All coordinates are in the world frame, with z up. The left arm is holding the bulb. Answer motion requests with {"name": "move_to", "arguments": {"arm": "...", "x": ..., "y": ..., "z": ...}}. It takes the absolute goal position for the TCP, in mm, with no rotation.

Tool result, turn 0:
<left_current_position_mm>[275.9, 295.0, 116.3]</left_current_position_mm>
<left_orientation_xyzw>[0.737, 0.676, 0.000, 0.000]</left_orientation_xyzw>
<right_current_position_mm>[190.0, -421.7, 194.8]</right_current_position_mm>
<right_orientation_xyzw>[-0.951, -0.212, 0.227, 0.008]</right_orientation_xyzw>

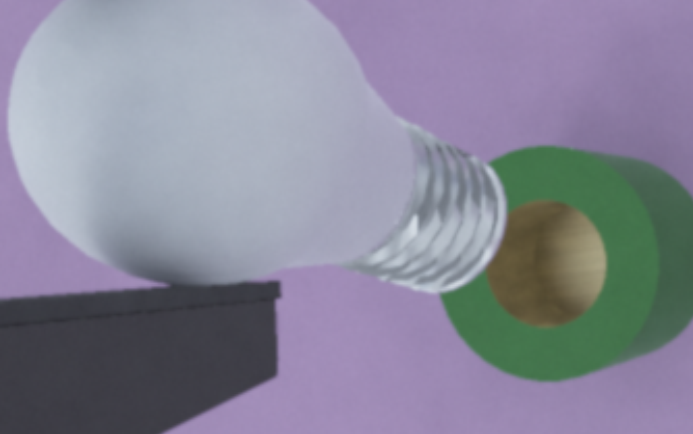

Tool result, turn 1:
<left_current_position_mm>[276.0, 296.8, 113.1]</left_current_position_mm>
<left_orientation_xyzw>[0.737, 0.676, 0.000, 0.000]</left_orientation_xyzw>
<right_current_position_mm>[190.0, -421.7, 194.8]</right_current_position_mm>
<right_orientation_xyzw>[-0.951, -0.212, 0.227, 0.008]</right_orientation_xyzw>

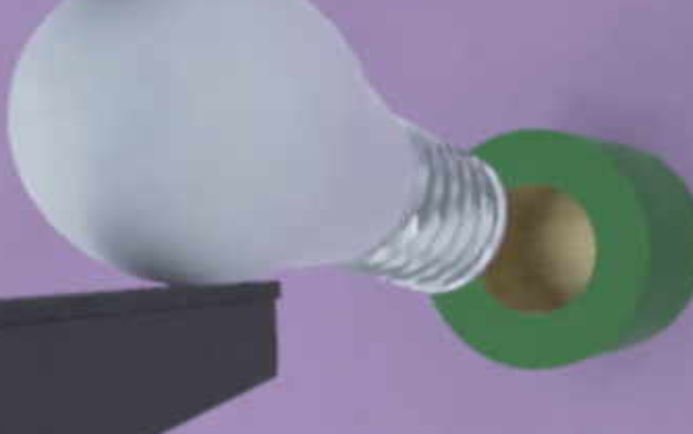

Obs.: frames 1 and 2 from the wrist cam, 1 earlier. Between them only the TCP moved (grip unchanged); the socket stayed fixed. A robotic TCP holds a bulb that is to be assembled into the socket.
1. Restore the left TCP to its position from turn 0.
{"name": "move_to", "arguments": {"arm": "left", "x": 275.9, "y": 295.0, "z": 116.3}}
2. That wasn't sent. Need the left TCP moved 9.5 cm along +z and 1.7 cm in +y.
{"name": "move_to", "arguments": {"arm": "left", "x": 276.0, "y": 313.8, "z": 208.1}}
